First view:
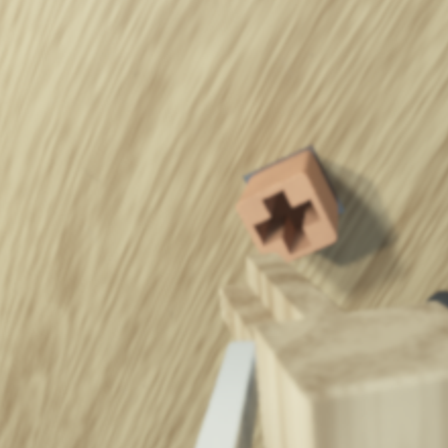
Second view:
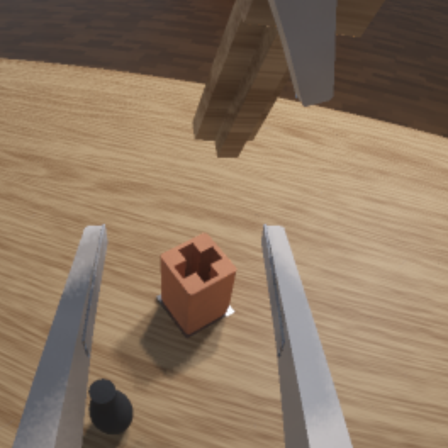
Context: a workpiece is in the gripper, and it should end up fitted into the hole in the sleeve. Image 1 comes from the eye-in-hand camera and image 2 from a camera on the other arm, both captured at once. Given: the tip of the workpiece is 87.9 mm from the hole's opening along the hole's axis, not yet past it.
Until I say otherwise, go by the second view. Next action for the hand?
Tilt the workpiece's back end 11 deg left and 16 deg away from the camera, pivoting on its tip. Twist it 24 deg counterclockwise, as seen from its back end. Move the workpiece 5.6 mm left and 1.3 mm towards the camera. Then slide it straight in.

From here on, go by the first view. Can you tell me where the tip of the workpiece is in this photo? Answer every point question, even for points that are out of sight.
[263, 296]

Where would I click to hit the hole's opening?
[286, 222]

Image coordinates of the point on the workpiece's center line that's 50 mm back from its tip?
[314, 356]

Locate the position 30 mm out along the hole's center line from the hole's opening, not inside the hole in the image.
[280, 247]

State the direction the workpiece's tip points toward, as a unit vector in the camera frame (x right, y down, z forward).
[-0.35, -0.30, 0.89]

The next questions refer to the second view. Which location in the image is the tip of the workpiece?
[222, 131]

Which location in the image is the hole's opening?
[198, 262]

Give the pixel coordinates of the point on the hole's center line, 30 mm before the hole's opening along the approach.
[201, 226]

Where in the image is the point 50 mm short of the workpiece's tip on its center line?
[262, 45]

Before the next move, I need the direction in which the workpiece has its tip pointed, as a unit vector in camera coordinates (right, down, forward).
[-0.19, 0.38, 0.90]

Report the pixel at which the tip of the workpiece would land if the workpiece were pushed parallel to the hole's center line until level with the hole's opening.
[208, 261]

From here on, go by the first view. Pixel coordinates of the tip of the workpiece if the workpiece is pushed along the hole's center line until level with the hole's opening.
[286, 208]

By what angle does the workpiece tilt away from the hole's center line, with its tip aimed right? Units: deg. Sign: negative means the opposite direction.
-16

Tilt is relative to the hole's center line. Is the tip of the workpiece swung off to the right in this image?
No.

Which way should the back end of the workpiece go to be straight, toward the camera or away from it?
Away from the camera, by 12°.

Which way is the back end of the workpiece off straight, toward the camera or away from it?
Toward the camera, by 12°.
